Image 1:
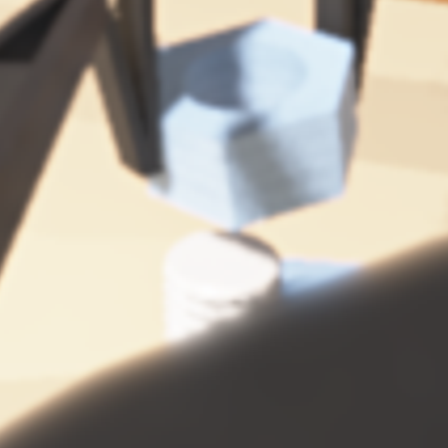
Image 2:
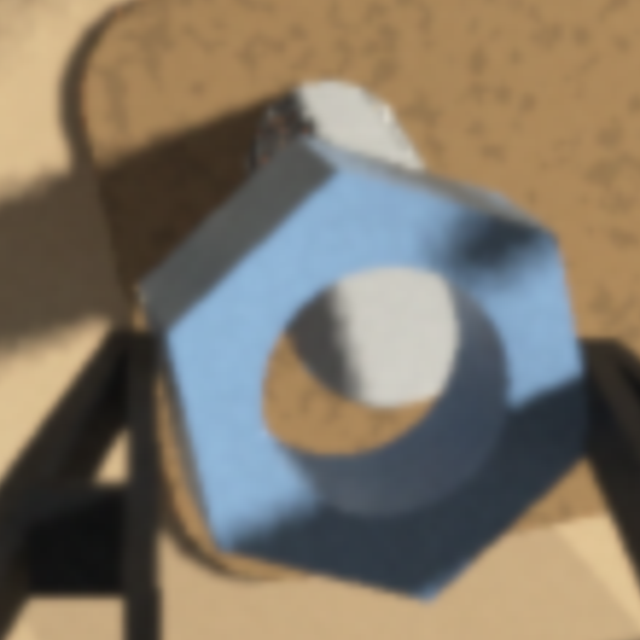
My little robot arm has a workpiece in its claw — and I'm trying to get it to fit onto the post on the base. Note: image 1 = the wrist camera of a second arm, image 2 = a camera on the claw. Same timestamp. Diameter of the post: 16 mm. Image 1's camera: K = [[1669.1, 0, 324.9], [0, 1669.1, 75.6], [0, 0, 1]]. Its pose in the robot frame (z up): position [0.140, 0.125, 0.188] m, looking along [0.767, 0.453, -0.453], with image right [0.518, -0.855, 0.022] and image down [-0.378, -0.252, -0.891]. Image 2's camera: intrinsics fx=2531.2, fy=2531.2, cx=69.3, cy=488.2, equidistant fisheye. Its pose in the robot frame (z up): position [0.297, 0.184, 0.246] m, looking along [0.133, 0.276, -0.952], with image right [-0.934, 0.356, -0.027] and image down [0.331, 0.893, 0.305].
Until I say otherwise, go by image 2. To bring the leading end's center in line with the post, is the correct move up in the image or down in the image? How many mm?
down, 1.1 mm
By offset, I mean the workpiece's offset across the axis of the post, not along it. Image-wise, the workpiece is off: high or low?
High
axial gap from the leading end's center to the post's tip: 13.7 mm
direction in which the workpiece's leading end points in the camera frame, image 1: [0.09, 0.84, 0.53]
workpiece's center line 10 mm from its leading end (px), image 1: x=247, y=99
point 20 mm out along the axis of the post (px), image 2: x=415, y=380
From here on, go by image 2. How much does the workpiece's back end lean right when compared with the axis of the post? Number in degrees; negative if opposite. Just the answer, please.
8
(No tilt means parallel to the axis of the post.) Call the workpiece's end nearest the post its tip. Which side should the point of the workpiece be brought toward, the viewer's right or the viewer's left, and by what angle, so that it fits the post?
The viewer's right, 8°
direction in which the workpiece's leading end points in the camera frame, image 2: [-0.11, -0.30, 0.95]
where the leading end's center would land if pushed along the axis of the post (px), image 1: x=255, y=251
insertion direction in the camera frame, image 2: [0.03, -0.30, 0.95]
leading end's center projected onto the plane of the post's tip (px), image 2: x=327, y=294
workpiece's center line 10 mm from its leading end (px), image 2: x=374, y=378
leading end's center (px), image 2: x=341, y=340
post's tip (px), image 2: x=387, y=309
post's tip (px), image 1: x=223, y=258
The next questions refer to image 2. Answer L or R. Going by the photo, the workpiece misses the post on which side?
L
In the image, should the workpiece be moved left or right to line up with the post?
Right
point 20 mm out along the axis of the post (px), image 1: x=223, y=127
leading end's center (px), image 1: x=256, y=163
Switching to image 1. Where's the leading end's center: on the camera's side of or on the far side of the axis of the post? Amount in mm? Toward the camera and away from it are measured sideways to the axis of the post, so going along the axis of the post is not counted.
far side, 1.7 mm
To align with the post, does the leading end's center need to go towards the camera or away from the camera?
towards
